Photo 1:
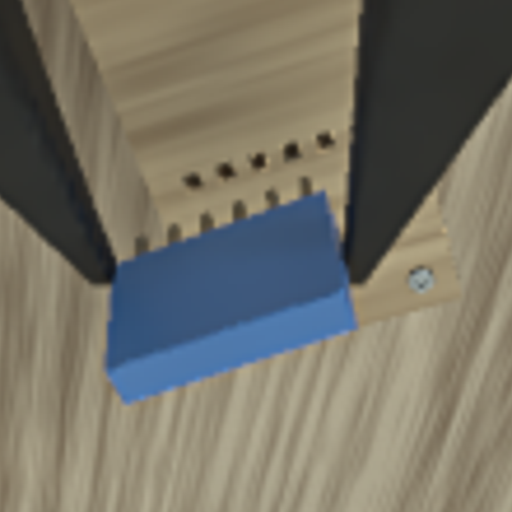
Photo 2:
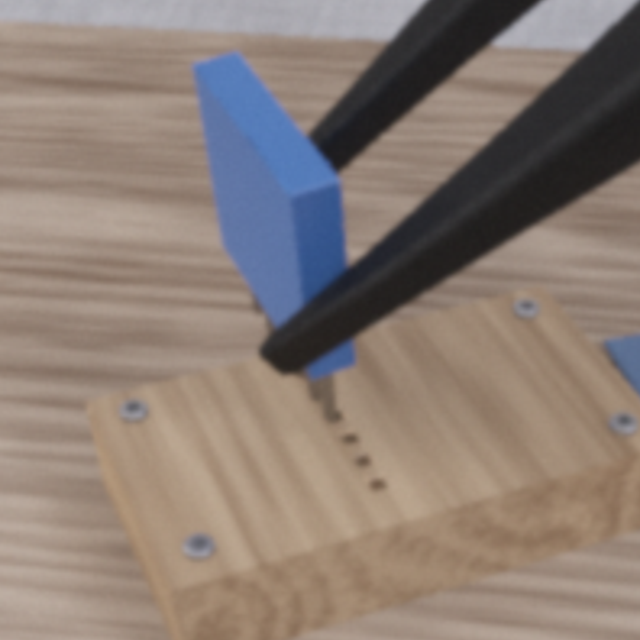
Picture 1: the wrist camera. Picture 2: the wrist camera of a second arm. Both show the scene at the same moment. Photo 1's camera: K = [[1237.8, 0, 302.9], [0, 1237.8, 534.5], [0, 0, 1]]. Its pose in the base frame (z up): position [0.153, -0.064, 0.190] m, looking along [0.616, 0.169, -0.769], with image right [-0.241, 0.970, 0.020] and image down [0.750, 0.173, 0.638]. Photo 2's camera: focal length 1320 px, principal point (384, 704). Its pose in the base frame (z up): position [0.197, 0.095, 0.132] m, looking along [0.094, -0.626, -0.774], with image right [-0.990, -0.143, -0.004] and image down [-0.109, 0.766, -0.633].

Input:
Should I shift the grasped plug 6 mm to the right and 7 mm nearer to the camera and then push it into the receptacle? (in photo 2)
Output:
No. Tilt the grasped plug's rear end 3° to the right and 3° further from the camera, pivoting on its leading end. Then make that move, and push it straight in.
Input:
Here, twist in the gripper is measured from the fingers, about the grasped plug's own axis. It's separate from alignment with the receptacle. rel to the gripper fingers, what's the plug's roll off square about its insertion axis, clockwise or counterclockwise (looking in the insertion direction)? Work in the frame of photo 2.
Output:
counterclockwise
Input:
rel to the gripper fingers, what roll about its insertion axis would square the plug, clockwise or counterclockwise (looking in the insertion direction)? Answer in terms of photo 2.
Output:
clockwise
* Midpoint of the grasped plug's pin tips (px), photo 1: (223, 211)
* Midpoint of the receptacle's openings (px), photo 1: (274, 157)
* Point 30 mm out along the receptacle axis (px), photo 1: (275, 252)
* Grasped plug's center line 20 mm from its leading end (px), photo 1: (227, 283)
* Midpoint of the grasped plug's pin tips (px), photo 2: (293, 362)
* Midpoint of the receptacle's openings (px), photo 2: (342, 426)
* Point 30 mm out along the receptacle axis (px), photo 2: (335, 227)
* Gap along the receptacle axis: 5 mm
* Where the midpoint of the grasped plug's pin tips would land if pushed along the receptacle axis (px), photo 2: (296, 394)
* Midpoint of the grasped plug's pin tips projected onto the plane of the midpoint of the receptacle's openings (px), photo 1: (224, 196)
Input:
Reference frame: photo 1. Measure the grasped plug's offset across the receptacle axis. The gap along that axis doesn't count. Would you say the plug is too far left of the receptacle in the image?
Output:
Yes
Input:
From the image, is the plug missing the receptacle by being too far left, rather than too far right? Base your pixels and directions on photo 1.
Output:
Yes
